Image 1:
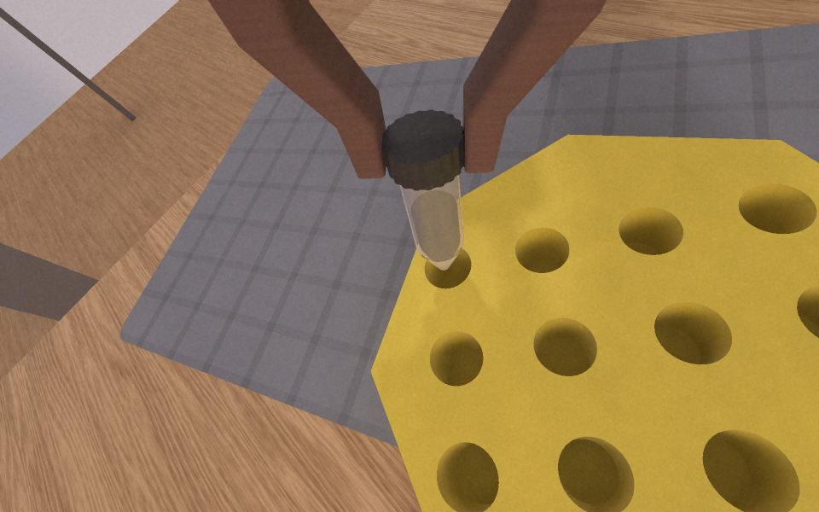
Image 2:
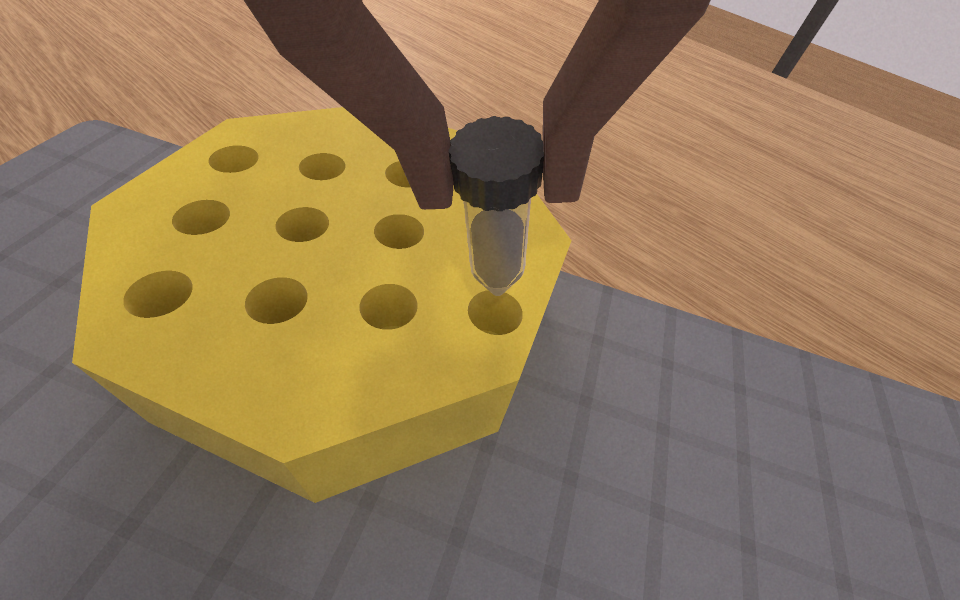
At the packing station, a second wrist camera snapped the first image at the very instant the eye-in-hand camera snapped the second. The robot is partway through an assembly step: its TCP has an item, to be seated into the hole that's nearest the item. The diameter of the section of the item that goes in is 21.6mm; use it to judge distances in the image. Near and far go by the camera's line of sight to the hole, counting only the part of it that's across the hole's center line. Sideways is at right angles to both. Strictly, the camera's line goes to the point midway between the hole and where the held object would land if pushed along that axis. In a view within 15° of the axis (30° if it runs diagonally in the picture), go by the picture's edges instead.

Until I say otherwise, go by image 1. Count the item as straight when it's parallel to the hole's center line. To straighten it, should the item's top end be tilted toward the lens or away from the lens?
Toward the lens, 3 degrees.
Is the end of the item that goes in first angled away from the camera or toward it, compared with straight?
toward
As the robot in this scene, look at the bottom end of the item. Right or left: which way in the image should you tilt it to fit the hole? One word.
right
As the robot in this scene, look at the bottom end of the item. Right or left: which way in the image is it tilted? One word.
left
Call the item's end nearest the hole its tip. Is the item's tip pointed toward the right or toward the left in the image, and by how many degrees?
Toward the left, 11°
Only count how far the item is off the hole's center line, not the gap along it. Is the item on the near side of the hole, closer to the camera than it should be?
Yes
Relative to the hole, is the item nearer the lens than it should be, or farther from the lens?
Nearer
